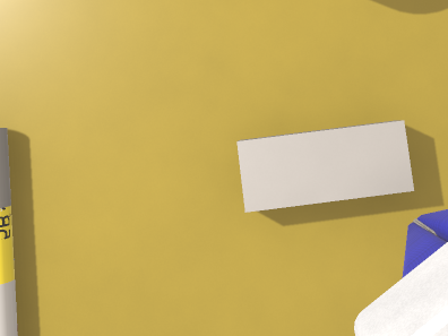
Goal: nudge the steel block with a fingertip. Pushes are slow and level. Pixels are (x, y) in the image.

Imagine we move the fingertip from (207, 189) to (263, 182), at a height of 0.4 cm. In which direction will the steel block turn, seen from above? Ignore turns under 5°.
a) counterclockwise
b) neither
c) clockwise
b
